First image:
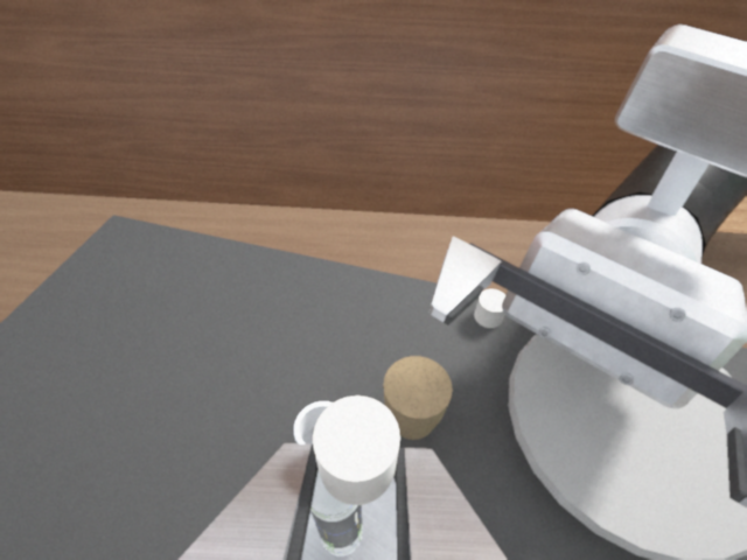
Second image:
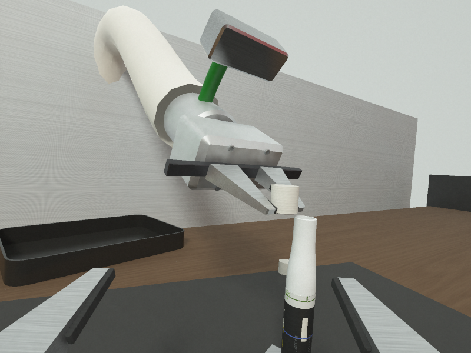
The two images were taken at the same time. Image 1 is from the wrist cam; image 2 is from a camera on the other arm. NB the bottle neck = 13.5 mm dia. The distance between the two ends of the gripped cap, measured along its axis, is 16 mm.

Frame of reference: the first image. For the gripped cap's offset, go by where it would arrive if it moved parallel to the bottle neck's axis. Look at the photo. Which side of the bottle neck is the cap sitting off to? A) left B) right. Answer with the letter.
B
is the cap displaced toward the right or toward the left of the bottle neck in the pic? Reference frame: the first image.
toward the right
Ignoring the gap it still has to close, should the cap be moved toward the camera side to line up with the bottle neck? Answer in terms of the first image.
No
